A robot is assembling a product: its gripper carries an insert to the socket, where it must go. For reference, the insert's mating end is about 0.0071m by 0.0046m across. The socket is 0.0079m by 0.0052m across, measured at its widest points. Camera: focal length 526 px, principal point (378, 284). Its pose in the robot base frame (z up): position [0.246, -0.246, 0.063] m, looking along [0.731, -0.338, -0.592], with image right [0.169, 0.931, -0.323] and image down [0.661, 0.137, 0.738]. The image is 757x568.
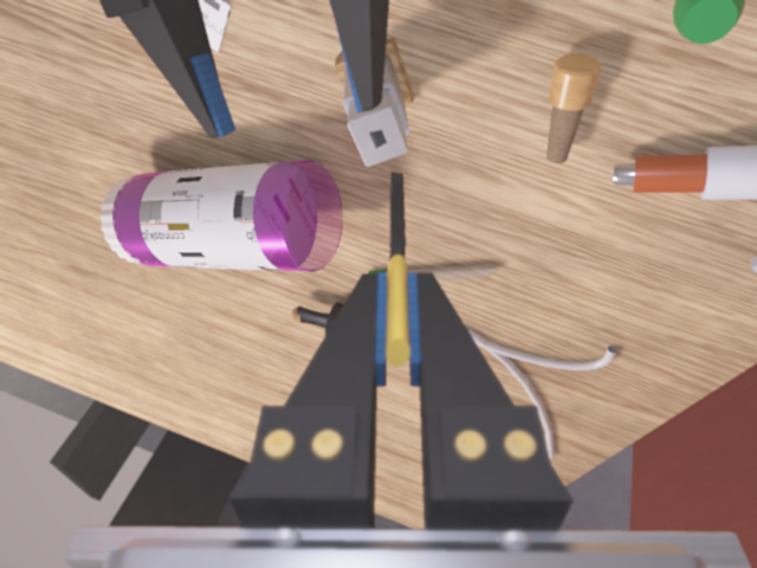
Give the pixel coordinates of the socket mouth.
(378, 138)

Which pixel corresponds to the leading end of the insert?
(396, 180)

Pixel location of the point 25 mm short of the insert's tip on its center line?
(396, 210)

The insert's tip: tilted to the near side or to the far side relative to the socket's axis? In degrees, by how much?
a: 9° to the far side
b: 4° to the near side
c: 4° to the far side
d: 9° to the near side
a

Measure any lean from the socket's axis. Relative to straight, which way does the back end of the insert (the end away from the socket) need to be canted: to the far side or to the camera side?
Far side

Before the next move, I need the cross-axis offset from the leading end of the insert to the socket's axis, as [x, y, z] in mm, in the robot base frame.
[-2.8, -5.0, 1.8]

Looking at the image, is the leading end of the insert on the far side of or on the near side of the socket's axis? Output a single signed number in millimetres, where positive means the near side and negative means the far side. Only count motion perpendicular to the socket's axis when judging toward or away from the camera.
-2.4

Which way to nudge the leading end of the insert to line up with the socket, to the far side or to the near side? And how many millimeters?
2.4 mm to the near side

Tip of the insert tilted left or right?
Right

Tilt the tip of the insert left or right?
Left

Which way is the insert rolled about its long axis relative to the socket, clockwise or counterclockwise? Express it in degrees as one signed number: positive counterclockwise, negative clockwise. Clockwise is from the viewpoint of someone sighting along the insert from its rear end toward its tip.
-23

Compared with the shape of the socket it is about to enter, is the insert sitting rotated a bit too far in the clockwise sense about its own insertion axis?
Yes

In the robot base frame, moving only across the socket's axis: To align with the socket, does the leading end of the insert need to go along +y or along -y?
-y

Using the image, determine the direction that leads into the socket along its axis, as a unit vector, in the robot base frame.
[0.08, -0.37, -0.92]

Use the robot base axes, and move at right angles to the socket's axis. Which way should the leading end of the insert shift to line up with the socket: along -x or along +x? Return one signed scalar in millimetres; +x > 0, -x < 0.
-2.8

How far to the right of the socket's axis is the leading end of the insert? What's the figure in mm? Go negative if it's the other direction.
5.5

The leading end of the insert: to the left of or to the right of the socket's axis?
right

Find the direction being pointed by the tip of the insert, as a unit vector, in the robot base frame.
[0.23, -0.33, -0.91]
